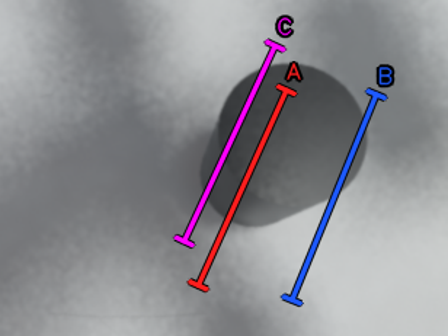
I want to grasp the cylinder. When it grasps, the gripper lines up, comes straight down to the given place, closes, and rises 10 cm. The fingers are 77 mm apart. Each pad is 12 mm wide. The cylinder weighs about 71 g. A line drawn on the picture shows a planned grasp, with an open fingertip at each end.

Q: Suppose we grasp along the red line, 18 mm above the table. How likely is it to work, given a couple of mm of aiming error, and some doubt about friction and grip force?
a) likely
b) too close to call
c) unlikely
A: a
